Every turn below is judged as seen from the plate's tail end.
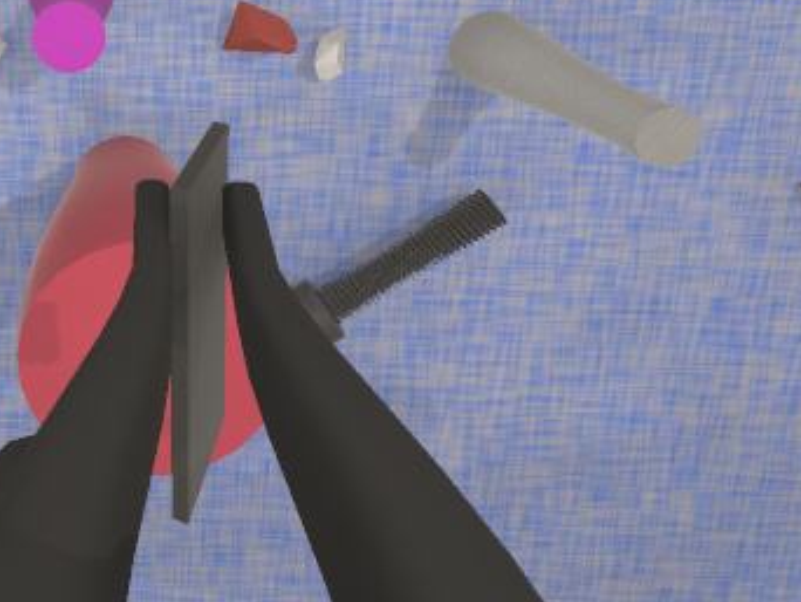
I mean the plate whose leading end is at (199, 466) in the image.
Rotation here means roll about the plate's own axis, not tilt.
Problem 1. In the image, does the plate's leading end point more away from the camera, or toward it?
Away
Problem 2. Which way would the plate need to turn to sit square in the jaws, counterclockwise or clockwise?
Counterclockwise
